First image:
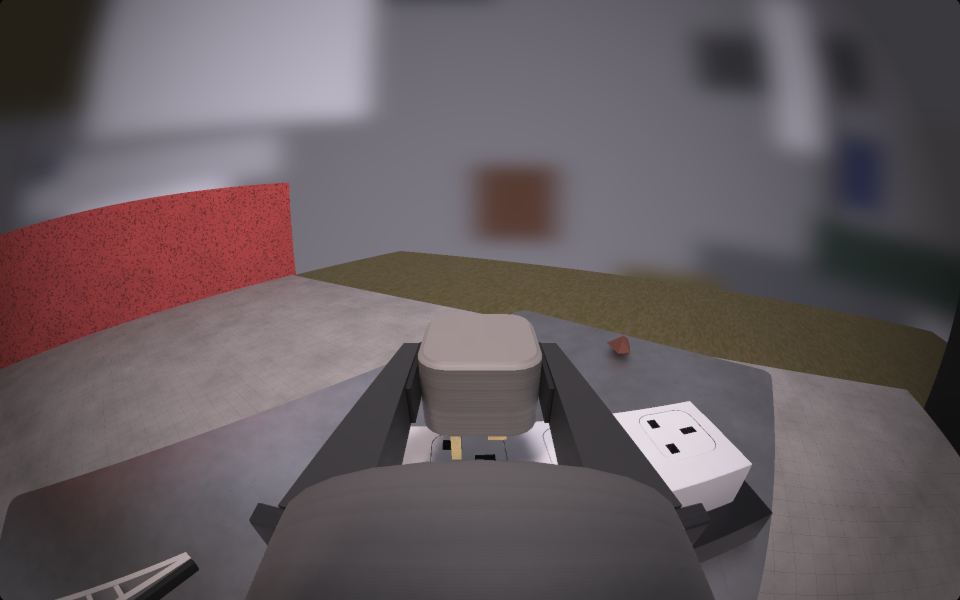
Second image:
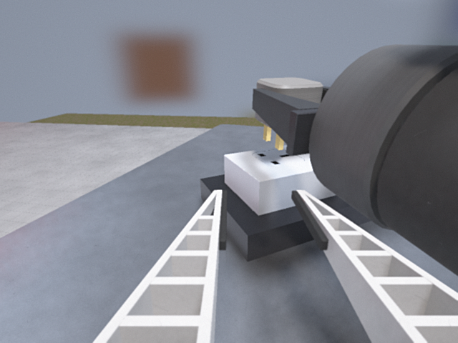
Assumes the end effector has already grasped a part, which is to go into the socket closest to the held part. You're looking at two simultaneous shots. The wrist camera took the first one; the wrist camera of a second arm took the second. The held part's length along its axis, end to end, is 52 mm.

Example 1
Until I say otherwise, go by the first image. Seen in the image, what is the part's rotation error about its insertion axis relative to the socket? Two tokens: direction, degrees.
clockwise 4

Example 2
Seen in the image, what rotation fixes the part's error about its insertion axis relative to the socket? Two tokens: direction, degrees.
anticlockwise 4

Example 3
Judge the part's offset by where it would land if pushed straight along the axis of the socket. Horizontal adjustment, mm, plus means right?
-5 mm

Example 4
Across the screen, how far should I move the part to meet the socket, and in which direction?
5 mm to the left

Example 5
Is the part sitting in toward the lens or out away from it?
out

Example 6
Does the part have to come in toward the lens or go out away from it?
in

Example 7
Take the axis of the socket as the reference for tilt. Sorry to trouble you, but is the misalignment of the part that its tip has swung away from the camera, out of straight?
Yes

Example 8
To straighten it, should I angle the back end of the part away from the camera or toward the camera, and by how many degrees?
Away from the camera, 4 degrees
